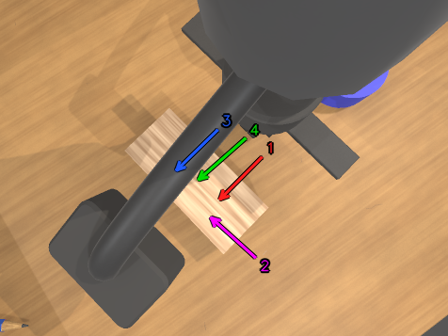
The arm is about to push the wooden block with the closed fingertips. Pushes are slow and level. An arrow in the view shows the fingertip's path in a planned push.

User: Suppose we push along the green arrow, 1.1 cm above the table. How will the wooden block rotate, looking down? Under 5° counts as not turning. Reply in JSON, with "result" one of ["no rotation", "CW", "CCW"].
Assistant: {"result": "no rotation"}
